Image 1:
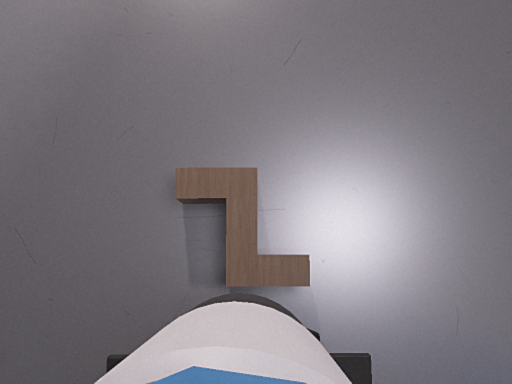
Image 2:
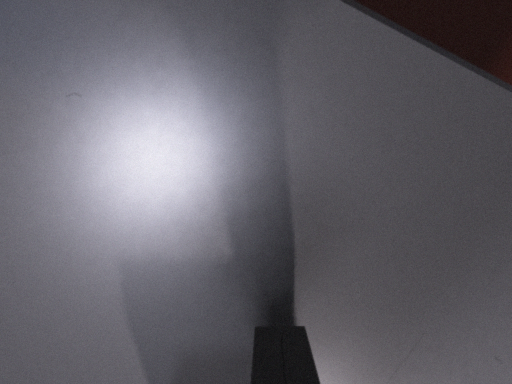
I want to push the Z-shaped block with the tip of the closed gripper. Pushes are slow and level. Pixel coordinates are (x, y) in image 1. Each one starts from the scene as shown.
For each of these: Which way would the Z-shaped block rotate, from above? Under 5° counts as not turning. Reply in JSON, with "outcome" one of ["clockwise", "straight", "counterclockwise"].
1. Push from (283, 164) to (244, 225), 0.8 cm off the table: {"outcome": "counterclockwise"}
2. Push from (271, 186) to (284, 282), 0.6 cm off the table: {"outcome": "clockwise"}
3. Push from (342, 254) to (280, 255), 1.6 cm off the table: {"outcome": "clockwise"}
